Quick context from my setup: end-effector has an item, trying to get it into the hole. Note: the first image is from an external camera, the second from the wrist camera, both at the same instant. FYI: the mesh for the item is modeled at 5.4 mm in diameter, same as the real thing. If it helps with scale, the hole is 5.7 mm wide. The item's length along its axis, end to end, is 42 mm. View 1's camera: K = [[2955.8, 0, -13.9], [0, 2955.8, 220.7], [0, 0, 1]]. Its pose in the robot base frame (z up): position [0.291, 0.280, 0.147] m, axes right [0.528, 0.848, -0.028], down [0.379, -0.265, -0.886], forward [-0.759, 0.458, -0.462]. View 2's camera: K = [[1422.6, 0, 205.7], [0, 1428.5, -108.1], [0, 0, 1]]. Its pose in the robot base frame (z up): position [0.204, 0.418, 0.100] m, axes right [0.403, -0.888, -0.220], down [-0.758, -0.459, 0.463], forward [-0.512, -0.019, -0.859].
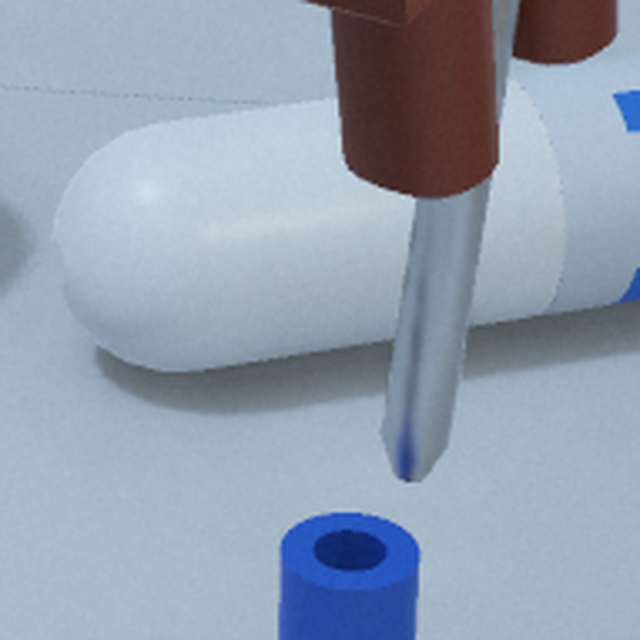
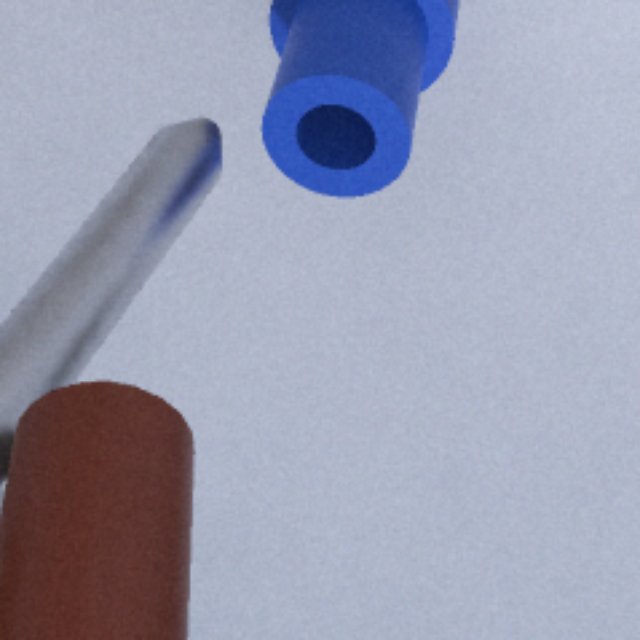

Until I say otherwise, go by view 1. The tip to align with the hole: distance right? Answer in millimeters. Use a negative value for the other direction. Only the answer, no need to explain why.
-4

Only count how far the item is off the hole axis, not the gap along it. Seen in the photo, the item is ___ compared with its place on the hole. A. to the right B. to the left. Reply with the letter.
A

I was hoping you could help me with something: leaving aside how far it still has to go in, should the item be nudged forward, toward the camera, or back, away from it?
forward

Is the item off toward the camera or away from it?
away

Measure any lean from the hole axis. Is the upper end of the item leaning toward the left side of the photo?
No

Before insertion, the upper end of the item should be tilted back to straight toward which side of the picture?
Left

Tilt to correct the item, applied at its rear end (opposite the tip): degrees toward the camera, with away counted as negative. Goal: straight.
11°

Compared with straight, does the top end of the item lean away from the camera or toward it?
away

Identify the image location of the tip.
x=408, y=476

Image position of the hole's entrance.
x=349, y=550

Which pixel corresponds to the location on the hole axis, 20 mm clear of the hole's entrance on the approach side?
x=357, y=322

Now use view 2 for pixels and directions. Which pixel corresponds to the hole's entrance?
x=335, y=137

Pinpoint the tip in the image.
x=205, y=132

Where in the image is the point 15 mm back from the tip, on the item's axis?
x=103, y=267

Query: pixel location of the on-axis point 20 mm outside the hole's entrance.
x=286, y=347

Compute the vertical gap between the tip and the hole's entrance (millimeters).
2

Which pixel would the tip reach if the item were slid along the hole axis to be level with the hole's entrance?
x=212, y=115

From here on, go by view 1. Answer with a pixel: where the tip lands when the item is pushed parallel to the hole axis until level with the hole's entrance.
x=407, y=497
